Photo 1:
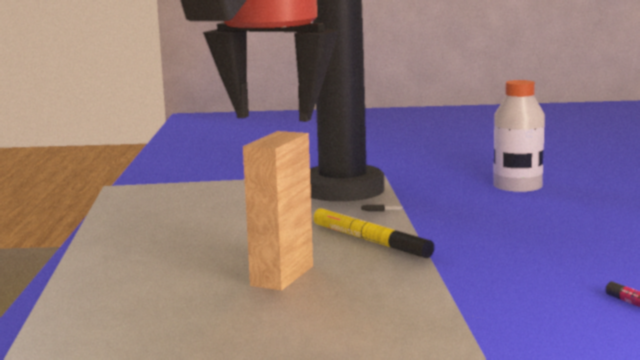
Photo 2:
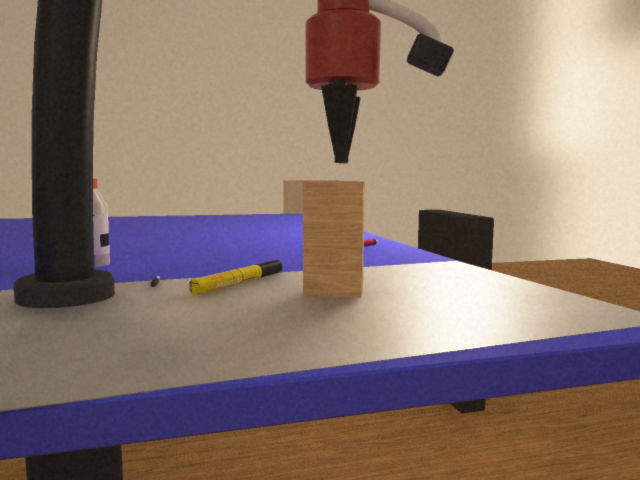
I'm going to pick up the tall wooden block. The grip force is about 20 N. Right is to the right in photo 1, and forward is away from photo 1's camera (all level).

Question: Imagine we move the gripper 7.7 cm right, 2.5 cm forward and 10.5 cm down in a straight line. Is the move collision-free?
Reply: No.
